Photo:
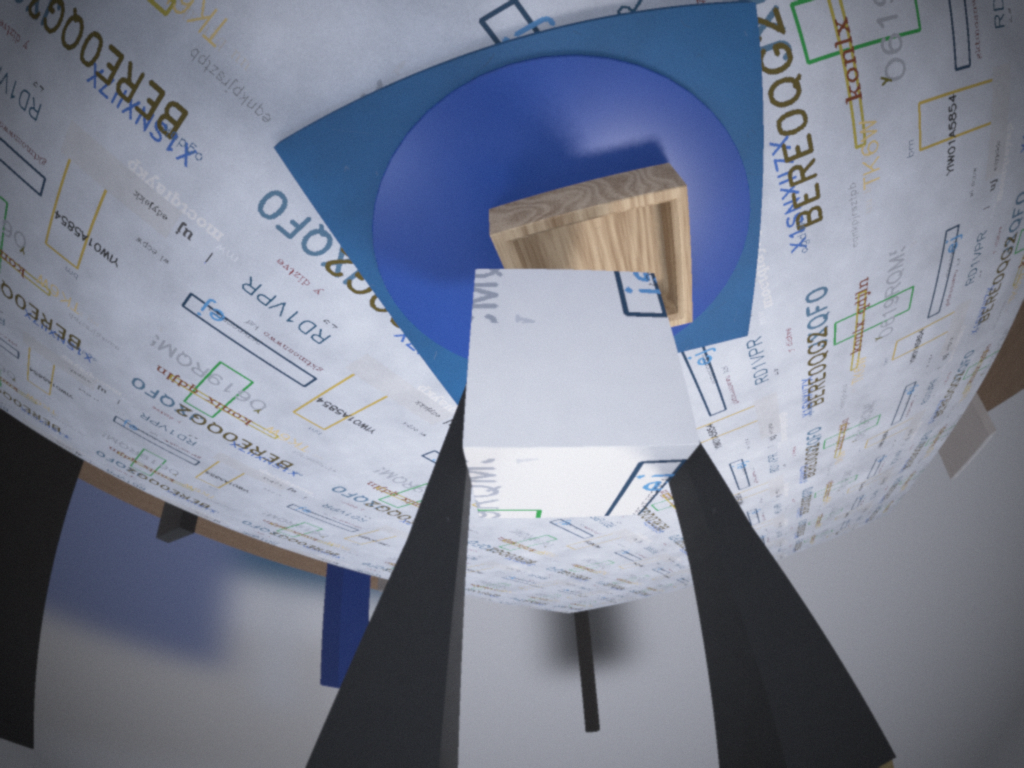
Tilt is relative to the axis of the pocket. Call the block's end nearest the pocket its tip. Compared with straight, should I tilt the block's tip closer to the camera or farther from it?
Farther from the camera.
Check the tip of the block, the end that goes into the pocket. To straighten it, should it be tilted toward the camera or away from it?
Away from it
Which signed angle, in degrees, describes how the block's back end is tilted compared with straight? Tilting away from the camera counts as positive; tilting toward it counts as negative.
+2°
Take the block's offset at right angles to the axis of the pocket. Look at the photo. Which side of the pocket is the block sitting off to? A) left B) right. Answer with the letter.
A
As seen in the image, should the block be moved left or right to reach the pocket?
Right
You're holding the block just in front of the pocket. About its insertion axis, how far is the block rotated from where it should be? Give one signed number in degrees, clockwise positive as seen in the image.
+18°
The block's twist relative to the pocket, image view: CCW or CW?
CW
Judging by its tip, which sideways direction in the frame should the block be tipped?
Left
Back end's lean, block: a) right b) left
b
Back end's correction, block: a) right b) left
a
